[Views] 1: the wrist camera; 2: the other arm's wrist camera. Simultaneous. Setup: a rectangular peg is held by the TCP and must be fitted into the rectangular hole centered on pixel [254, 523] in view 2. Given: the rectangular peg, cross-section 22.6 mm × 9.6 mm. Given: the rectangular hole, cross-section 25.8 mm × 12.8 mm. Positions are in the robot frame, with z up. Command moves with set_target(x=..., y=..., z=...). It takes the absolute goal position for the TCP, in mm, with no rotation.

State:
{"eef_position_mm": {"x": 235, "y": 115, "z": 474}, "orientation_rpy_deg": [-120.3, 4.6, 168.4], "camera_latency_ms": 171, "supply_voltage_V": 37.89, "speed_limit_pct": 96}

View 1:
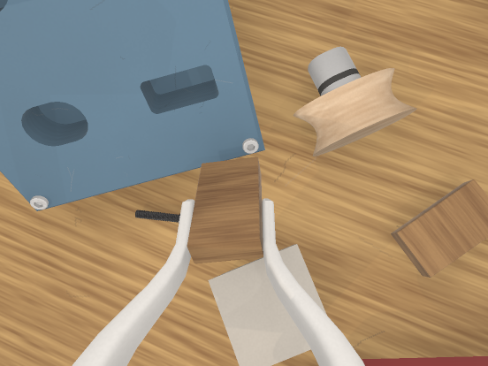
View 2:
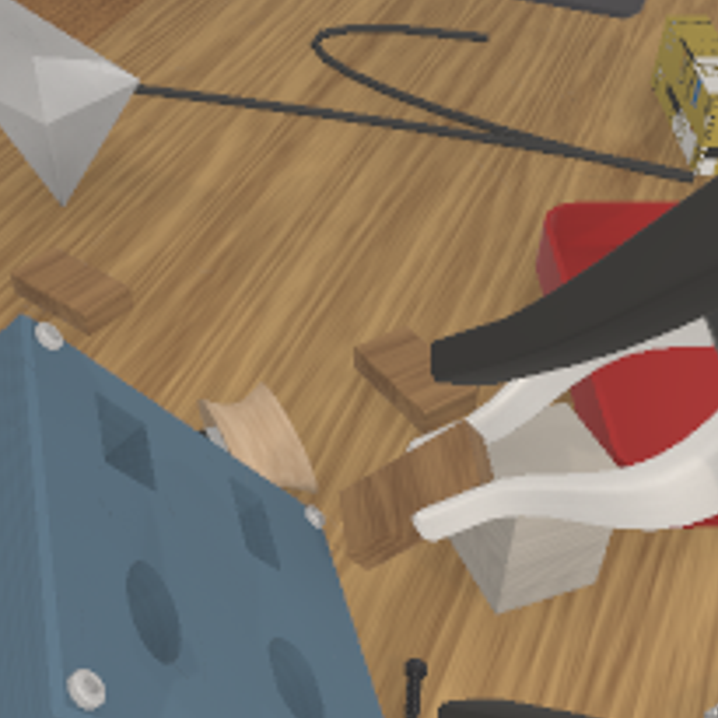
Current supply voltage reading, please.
37.89 V
